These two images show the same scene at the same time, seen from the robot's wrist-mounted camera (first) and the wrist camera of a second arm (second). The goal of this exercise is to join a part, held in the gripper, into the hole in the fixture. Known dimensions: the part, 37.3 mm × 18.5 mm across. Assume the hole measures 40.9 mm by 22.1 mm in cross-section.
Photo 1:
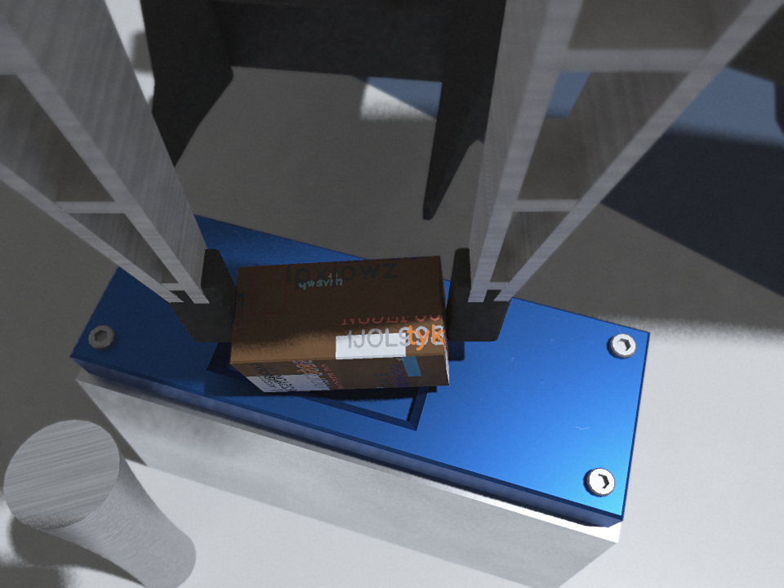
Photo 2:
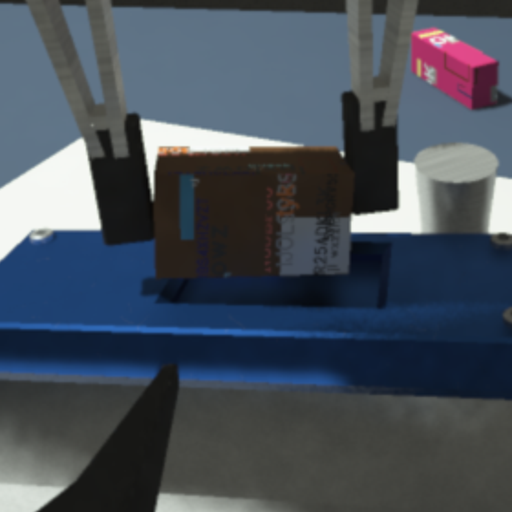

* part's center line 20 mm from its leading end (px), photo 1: [337, 310]

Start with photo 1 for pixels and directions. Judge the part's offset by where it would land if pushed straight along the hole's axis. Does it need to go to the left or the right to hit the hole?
left
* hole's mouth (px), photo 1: [330, 342]
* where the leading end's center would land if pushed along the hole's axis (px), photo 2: [251, 270]

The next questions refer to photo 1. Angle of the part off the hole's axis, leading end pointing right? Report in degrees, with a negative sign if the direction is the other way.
7

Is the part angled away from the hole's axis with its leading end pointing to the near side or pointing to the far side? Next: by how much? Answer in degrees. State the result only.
far side, 3 degrees

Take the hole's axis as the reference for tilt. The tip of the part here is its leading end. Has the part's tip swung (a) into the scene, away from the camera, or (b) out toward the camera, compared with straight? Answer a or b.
a
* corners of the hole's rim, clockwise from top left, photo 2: [199, 244], [382, 246], [376, 302], [167, 297]
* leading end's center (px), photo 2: [250, 257]
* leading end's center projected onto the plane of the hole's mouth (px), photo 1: [357, 350]

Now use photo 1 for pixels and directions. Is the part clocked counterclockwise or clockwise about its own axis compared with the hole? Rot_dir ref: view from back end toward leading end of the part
counterclockwise

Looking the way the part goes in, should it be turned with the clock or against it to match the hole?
With it
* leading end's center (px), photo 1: [356, 345]
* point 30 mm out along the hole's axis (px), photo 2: [267, 133]
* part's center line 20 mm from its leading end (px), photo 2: [252, 164]
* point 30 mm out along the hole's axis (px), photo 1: [314, 276]
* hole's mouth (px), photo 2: [280, 270]
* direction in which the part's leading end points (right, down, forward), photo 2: [-0.05, 0.96, 0.29]

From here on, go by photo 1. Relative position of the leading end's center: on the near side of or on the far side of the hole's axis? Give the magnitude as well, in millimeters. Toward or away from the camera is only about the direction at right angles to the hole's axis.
near side, 2.9 mm

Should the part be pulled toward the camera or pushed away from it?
pushed
